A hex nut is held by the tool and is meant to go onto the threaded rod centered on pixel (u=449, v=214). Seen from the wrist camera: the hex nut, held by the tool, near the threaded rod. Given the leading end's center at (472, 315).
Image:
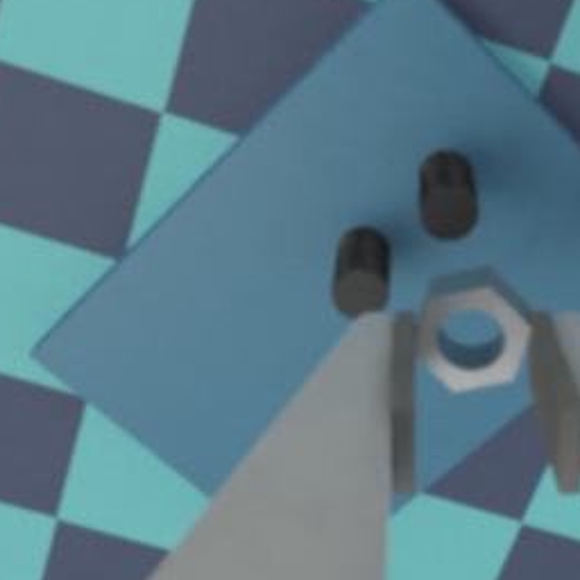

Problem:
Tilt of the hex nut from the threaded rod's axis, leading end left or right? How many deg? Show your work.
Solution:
Leading end at (472, 315)
10 mm back along its center line: (470, 352)
If it were straight, that would be at (476, 353)
The difference has a component of 5.1 px left
At about 8.5 px/mm, that's 5.1 / 8.5 = 0.6 mm
Its back end leans asin(0.6 / 10) = 3° that way, so its leading end points right
Final answer: 3° right
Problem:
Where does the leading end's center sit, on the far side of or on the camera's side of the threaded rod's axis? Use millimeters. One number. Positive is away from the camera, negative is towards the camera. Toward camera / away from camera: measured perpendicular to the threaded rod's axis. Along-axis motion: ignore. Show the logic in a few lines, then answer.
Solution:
Leading end at (472, 315), threaded rod at (449, 214)
Gap along the axis ≈ 9.8 mm
Pushed straight on, it lands at (468, 283)
Its miss has a component of 70.2 px away from the camera
Scale that way ≈ 7.02 px/mm
Offset = 70.2 / 7.02 = 10.0 mm
Final answer: 10.0
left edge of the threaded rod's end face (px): (419, 217)
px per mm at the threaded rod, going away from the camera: 7.2
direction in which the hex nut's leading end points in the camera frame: [0.06, -0.42, 0.90]
